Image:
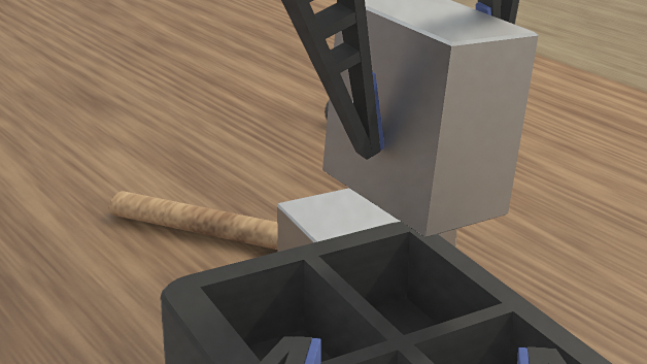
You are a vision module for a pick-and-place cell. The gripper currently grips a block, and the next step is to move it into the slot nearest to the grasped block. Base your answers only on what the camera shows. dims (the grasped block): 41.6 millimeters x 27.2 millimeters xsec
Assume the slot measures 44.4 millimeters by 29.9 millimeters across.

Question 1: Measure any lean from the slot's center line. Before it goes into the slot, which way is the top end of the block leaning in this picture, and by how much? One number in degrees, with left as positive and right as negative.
-5°

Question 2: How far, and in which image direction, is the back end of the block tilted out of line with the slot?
5° to the right

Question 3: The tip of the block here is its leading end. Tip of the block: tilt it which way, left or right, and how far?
5° to the right

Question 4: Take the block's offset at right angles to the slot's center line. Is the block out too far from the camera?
No

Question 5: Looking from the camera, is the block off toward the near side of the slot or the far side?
Near side

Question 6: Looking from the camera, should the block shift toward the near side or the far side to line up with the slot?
Far side

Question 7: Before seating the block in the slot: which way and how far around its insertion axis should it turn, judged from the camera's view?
clockwise 7°

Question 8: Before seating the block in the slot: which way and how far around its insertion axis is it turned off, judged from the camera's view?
counterclockwise 7°
